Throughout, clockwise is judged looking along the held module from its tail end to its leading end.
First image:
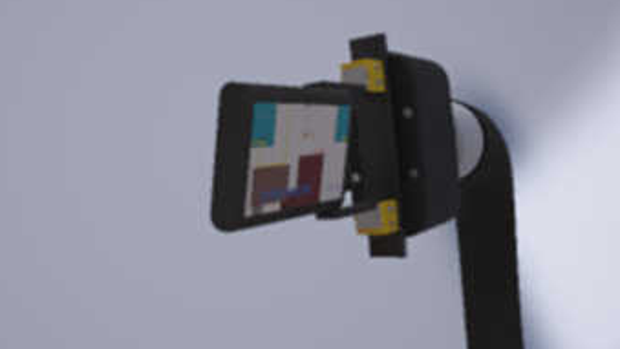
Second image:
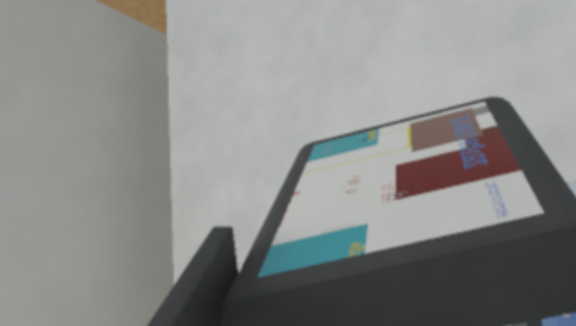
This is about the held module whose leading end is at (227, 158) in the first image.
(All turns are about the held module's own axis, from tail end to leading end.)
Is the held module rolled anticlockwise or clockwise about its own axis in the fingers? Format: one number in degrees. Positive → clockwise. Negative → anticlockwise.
-13.0

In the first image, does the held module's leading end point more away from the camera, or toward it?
Toward

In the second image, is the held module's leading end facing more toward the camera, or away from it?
Away
